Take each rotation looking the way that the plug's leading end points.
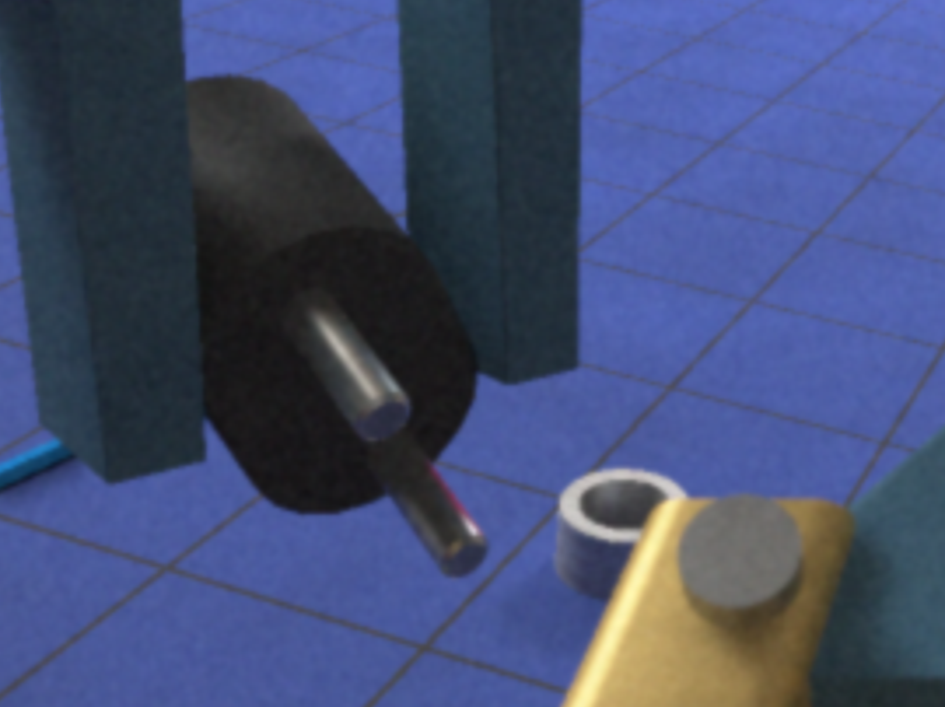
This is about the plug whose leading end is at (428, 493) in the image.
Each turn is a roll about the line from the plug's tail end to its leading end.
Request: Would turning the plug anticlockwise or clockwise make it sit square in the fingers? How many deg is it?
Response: 28° anticlockwise
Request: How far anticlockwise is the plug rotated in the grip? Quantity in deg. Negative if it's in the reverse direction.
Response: -28
